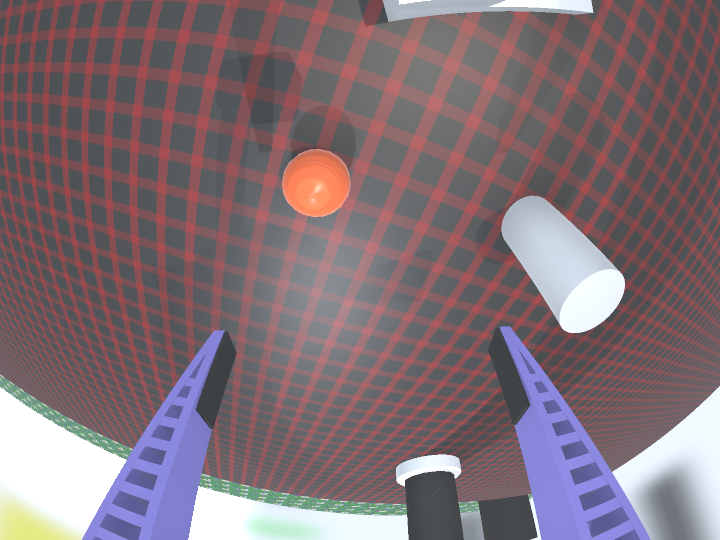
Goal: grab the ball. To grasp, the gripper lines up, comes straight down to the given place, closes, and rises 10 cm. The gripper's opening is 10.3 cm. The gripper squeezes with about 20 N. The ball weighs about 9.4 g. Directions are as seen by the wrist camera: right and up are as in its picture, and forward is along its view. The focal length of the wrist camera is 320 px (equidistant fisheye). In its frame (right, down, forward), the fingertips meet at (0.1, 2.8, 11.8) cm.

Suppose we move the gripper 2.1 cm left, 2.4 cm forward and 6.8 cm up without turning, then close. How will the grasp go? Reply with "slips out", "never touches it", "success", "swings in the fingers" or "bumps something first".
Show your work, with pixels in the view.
Open fingertips: (214, 189) and (427, 181)
Their height above the table: 1.4 cm
Way in: clear.
The fingers overlap it by 1.8 cm from their tips.
Width at the pads: 3.0 cm
Once gripped, the pads press on it head-on.
Weight: about 9.4 g
Center of mass: (316, 183), 0.0 cm horizontally from the middle of where it's gripped
The pads can hold that.
Answer: success

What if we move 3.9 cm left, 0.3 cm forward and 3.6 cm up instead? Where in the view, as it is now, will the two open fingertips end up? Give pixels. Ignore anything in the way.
(155, 253) and (394, 247)

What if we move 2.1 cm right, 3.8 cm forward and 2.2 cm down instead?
(302, 369) and (497, 361)

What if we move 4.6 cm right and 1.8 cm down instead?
(346, 389) and (575, 369)

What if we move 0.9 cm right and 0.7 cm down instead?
(253, 360) and (509, 353)

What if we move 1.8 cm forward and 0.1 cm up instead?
(247, 332) and (476, 328)

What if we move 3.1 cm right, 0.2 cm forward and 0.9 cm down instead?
(309, 366) and (550, 352)

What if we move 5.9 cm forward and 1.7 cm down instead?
(272, 348) and (450, 346)

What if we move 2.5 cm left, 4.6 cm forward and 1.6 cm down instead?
(224, 350) and (411, 352)
